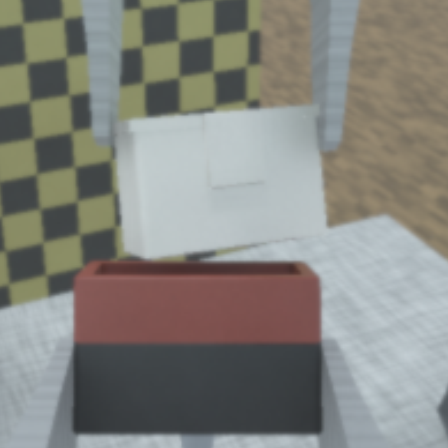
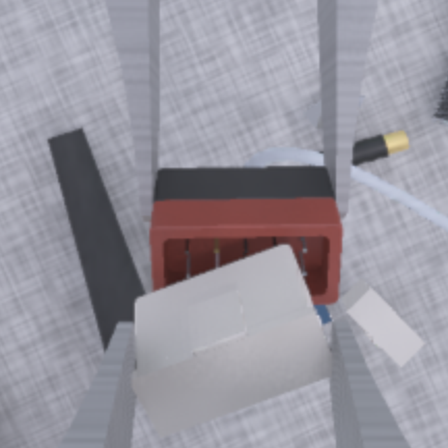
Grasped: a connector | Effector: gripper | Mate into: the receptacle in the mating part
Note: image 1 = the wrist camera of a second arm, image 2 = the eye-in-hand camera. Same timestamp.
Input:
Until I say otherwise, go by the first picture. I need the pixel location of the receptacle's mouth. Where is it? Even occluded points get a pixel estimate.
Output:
(197, 268)
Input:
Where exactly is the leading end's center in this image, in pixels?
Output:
(225, 243)
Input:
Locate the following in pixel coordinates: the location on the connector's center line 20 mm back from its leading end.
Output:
(215, 127)
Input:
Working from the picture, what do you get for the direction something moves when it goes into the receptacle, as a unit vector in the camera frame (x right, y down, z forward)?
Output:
[0.00, 1.00, -0.07]
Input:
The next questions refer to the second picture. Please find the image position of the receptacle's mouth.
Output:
(246, 267)
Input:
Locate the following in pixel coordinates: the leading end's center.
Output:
(222, 297)
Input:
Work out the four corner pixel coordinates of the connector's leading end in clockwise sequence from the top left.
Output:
(132, 298), (288, 241), (310, 295), (160, 350)
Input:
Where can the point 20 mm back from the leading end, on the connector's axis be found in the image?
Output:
(234, 367)
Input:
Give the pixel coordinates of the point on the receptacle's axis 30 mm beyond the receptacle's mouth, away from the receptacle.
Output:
(253, 376)
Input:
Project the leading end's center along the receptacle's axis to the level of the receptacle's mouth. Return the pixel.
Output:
(222, 285)
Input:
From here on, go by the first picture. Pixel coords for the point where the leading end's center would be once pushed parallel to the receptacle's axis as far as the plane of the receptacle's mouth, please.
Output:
(225, 265)
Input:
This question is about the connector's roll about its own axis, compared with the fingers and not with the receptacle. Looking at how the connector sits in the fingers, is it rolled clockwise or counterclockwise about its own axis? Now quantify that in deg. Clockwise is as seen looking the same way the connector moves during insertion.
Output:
counterclockwise, 20°
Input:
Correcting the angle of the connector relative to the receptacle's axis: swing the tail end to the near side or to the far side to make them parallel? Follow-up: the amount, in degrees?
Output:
far side, 1°
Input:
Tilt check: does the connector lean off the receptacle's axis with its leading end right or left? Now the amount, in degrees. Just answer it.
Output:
right, 5°
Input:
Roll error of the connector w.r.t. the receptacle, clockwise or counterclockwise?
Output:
counterclockwise
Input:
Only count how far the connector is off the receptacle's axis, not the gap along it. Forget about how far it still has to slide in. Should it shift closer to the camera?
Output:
Yes
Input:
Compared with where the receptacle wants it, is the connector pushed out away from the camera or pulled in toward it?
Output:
Pushed out
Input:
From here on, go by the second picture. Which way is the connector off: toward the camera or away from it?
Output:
Away from the camera, 4.3 mm.
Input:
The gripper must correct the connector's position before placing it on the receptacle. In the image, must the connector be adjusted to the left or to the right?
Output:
To the right
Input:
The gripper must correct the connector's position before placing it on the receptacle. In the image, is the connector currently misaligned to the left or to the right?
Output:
To the left
